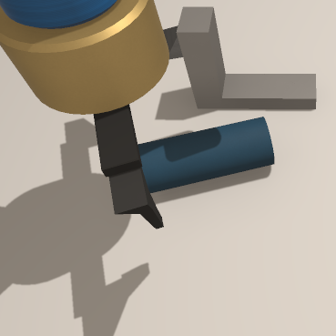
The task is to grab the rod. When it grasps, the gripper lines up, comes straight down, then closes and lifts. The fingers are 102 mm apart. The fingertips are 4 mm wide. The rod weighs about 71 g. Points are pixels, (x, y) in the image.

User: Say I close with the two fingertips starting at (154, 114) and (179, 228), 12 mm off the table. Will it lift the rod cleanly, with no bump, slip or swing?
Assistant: Yes
